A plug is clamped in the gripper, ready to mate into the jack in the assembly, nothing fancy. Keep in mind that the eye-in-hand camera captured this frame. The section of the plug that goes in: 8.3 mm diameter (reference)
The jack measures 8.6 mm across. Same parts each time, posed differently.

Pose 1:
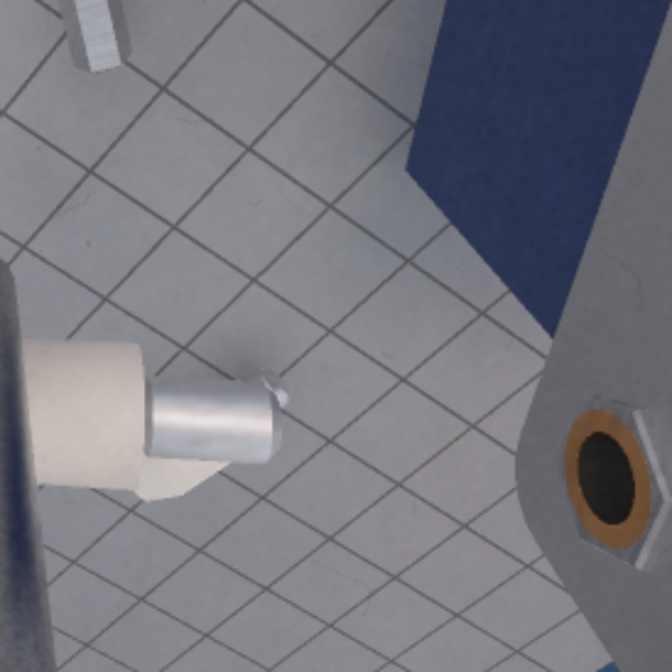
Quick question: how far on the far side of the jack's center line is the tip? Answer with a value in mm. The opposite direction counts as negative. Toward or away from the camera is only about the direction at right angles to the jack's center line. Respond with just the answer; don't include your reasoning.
4.8
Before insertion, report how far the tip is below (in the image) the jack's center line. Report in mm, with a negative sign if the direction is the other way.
-4.3
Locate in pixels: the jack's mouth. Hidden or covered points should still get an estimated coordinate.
(605, 477)
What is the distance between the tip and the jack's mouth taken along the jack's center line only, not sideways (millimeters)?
29.3

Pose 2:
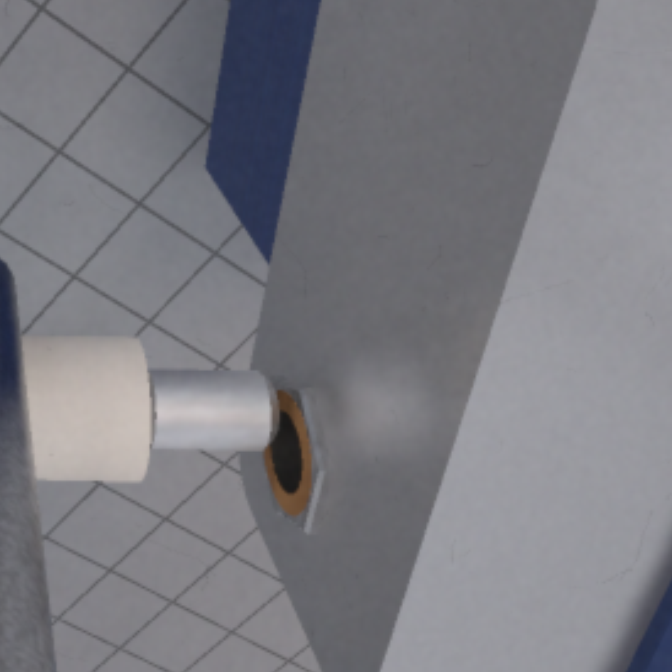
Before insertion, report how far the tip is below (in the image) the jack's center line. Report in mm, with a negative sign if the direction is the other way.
-4.2
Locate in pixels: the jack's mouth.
(285, 452)
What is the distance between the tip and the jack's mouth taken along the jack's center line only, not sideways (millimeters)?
1.5

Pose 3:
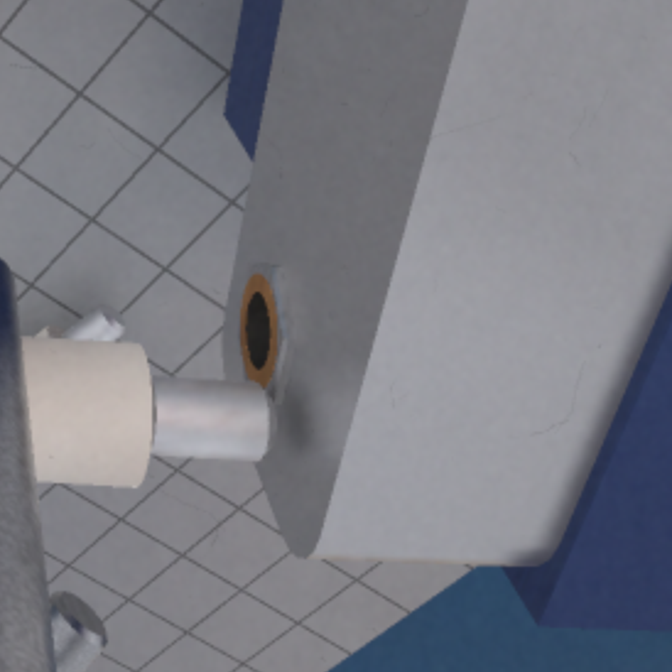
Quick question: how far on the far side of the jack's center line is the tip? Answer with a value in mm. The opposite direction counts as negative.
-2.7
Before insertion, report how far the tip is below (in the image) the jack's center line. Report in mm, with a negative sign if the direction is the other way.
9.7
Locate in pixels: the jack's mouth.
(257, 330)
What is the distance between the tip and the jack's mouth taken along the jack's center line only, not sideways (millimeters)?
0.3

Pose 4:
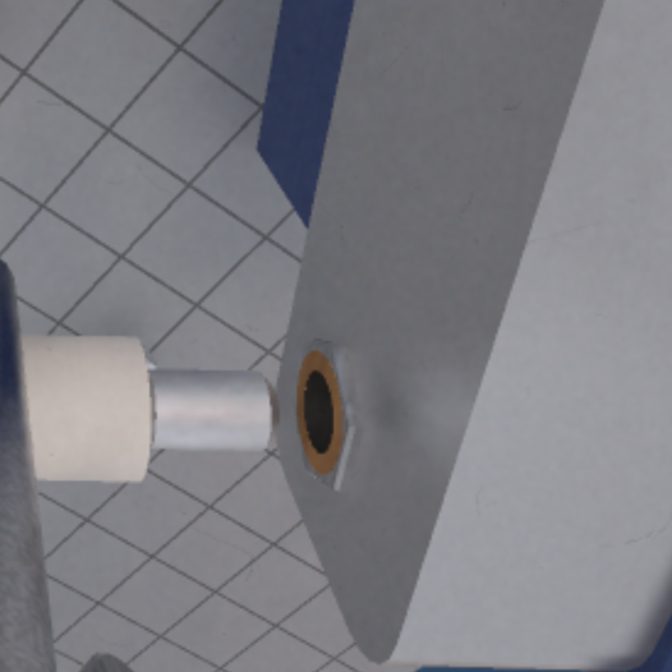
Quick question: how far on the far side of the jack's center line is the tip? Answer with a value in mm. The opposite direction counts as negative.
0.0
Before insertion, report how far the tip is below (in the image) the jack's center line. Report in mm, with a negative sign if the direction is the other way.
0.0
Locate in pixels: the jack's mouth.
(318, 411)
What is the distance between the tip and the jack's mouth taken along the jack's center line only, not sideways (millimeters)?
5.0

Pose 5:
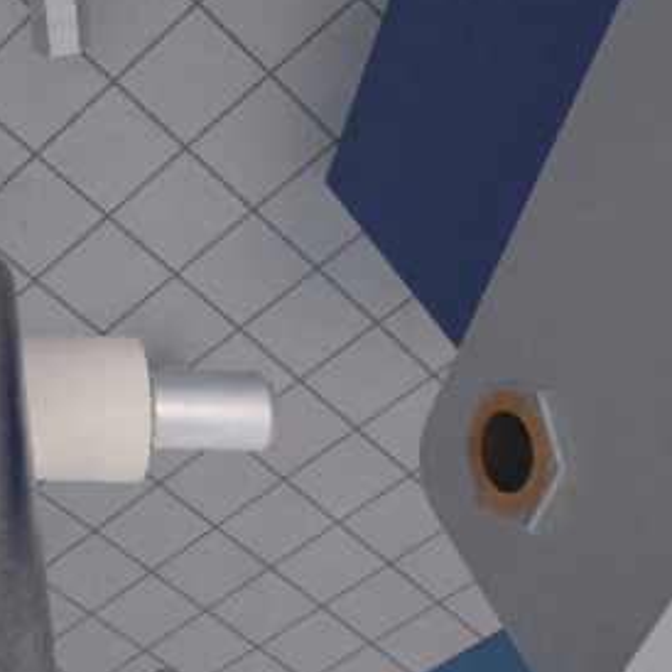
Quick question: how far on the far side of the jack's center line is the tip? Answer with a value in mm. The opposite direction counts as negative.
0.0
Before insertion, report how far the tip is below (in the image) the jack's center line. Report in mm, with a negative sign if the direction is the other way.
-1.7
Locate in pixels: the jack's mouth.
(506, 451)
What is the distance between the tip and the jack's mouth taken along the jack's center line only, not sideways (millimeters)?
25.8

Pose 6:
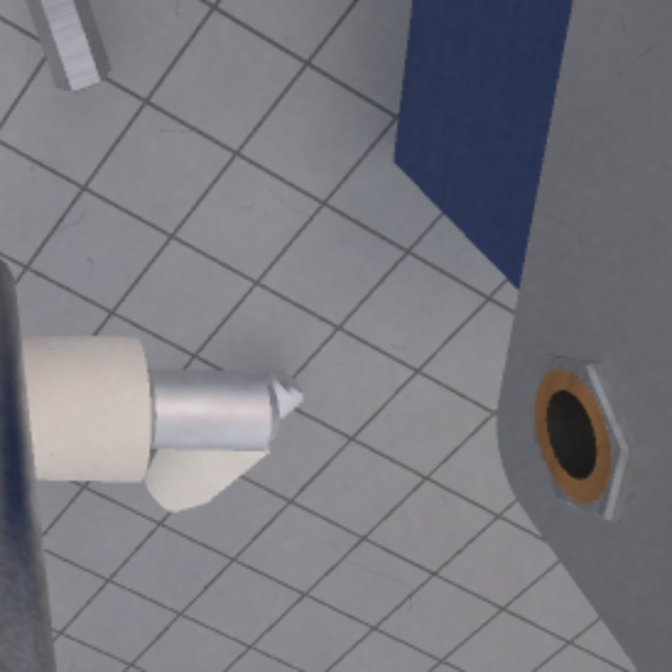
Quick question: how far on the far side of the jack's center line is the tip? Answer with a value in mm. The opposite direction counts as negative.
4.2
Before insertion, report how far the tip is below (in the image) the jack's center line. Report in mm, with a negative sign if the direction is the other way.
-3.7
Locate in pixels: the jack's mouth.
(570, 434)
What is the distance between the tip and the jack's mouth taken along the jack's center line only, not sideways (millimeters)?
27.3

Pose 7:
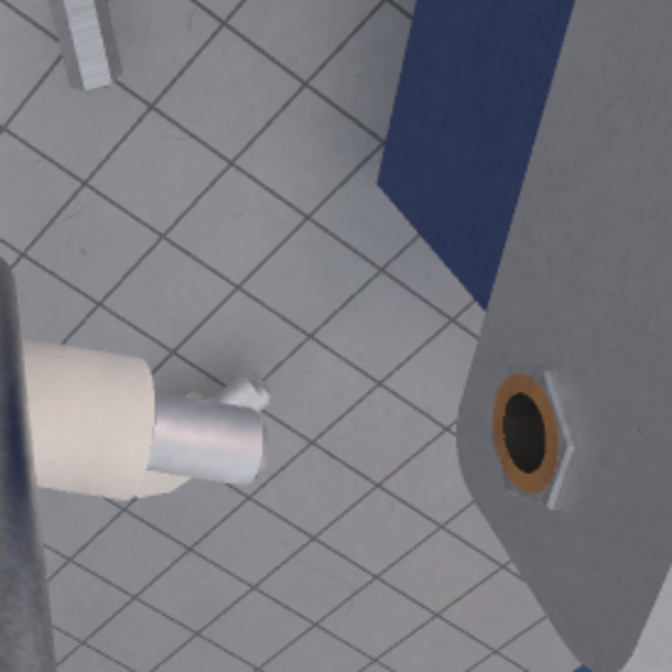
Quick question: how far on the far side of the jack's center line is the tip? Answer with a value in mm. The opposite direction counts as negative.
-3.0
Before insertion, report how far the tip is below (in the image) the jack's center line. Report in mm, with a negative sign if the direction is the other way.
2.6
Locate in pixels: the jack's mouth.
(523, 432)
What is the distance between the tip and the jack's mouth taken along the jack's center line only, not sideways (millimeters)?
29.8

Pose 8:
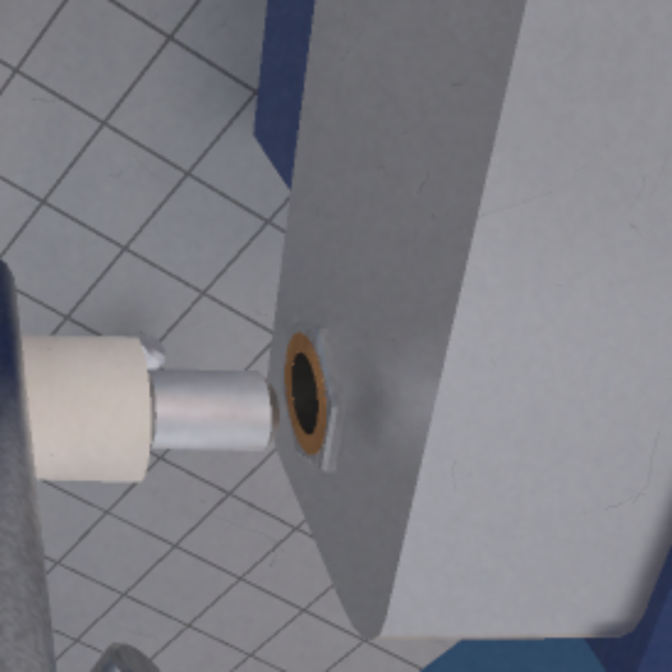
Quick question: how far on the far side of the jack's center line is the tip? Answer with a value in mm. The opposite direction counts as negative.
-0.6
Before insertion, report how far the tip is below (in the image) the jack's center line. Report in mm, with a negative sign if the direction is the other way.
1.7
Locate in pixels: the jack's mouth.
(304, 393)
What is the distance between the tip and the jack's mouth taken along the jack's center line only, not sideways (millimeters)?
3.9
